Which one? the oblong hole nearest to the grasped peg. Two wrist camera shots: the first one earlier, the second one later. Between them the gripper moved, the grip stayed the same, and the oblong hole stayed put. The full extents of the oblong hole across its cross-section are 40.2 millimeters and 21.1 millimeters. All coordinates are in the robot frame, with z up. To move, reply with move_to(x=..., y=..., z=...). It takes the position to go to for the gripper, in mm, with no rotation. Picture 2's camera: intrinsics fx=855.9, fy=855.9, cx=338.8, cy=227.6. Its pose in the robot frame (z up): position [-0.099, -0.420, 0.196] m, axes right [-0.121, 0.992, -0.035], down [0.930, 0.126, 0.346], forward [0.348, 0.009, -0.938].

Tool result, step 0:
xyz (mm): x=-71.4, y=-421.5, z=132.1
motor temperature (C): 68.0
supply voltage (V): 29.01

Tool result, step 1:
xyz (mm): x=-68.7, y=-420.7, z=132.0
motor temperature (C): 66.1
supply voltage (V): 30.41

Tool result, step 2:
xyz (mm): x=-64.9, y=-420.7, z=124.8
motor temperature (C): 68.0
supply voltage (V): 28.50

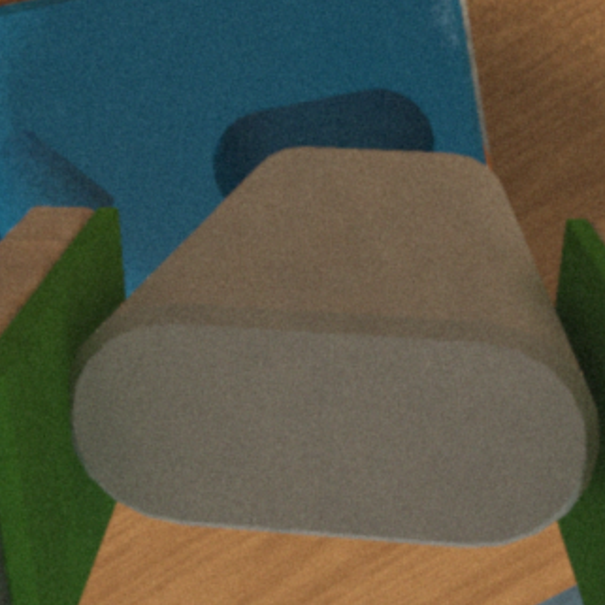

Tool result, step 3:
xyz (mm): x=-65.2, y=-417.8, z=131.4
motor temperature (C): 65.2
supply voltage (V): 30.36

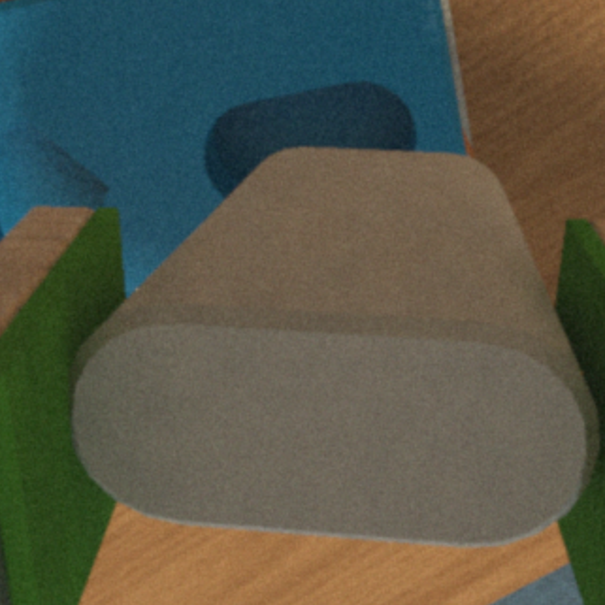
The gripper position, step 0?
x=-71.4, y=-421.5, z=132.1
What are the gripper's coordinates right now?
x=-65.2, y=-417.8, z=131.4
